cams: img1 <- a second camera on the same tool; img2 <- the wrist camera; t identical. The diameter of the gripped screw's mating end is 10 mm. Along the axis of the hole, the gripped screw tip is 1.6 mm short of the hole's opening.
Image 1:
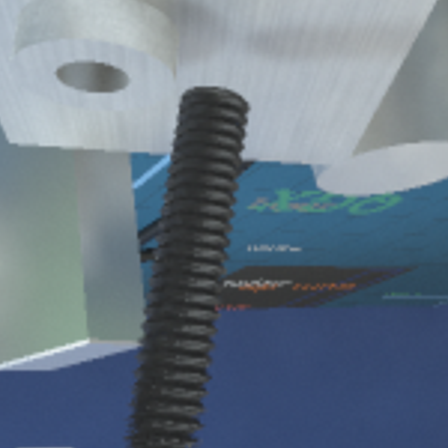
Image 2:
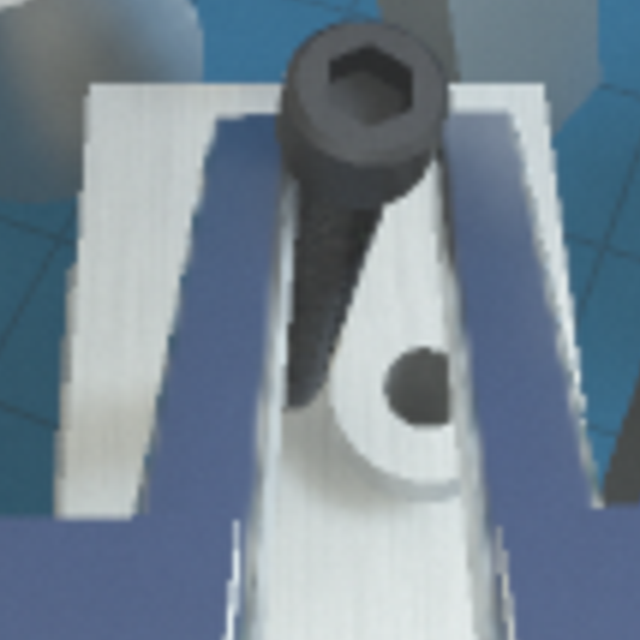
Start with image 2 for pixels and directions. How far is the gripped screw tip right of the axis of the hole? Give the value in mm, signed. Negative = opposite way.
-17.1
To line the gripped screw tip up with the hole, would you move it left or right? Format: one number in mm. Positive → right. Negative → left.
17.1
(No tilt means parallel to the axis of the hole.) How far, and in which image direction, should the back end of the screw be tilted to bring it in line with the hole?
5° to the left
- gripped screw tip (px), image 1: (215, 100)
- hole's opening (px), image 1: (92, 77)
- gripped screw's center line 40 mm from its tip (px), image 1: (169, 393)
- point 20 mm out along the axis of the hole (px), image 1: (77, 216)
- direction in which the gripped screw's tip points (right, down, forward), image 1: [0.17, -0.92, 0.36]
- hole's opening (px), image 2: (425, 387)
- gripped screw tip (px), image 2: (284, 373)
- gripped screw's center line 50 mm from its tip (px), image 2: (342, 175)
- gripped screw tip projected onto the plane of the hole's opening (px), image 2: (284, 378)
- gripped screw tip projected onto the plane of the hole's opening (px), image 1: (215, 90)
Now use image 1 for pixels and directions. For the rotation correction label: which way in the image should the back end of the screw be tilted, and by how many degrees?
Right, 5°
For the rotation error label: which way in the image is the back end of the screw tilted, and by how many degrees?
Left, 5°
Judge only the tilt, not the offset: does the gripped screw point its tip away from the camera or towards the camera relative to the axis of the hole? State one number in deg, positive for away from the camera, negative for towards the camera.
1
